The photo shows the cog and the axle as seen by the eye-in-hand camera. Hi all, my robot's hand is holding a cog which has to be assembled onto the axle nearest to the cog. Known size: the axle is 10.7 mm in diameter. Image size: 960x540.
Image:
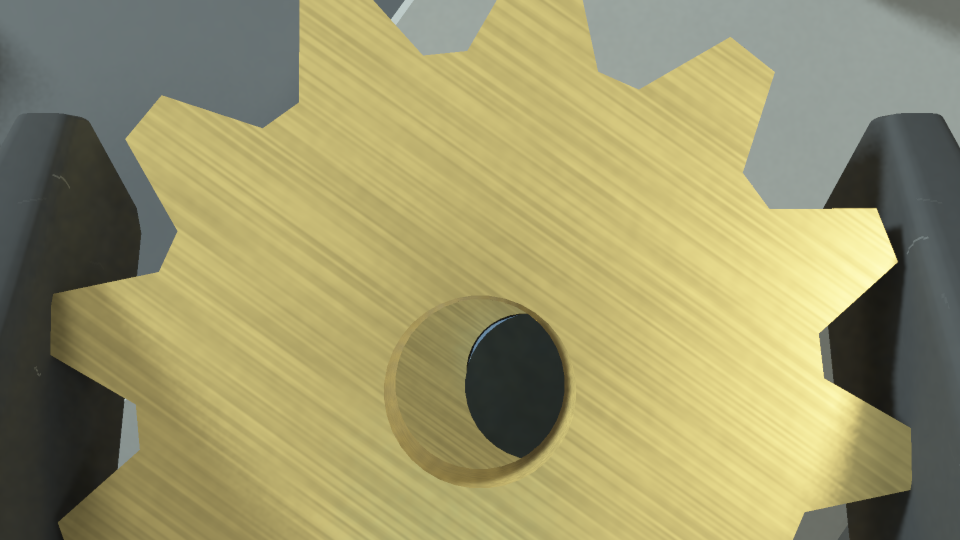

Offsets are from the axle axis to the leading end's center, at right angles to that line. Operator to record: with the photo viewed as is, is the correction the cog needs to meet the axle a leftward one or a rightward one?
Rightward

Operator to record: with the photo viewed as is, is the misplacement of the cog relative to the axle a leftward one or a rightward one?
Leftward
